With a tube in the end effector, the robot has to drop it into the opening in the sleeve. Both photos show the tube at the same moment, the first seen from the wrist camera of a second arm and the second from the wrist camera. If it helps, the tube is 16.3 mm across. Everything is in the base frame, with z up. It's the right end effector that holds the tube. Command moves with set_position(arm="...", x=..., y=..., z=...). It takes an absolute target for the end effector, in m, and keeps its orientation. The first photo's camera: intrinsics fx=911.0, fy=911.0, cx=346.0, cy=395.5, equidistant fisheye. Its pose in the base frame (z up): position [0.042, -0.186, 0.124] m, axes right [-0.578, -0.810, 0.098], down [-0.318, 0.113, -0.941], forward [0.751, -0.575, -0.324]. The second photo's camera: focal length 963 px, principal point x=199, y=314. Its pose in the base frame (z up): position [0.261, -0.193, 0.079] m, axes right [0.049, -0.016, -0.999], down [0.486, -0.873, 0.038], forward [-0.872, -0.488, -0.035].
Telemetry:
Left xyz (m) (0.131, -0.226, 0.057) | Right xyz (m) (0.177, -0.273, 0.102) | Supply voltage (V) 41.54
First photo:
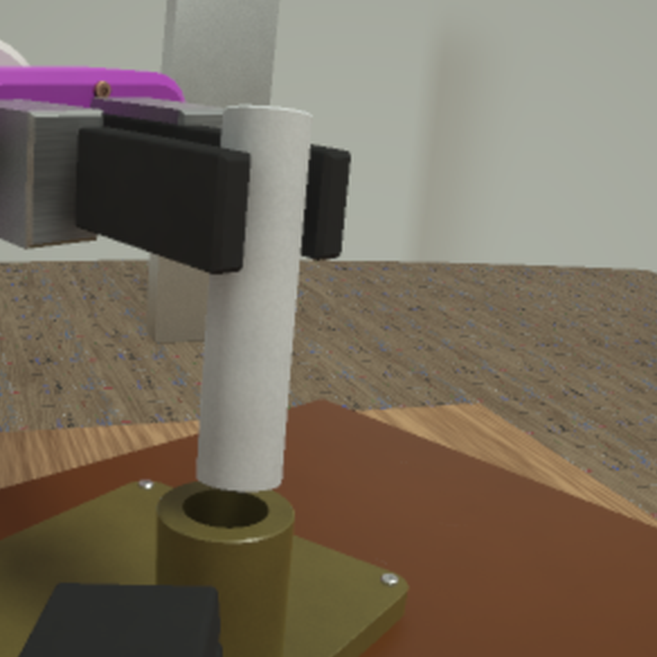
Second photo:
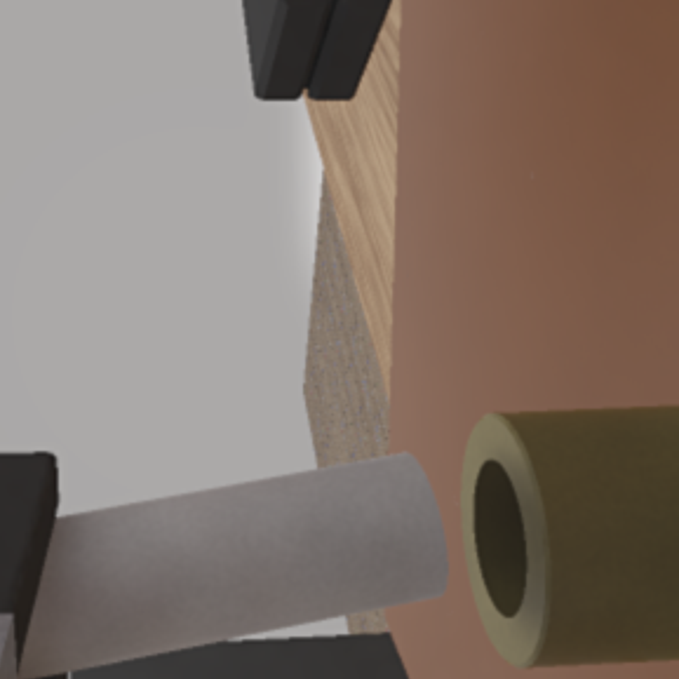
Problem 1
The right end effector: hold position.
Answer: set_position(arm="right", x=0.177, y=-0.273, z=0.102)
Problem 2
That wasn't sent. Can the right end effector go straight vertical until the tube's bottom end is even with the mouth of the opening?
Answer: set_position(arm="right", x=0.177, y=-0.273, z=0.094)
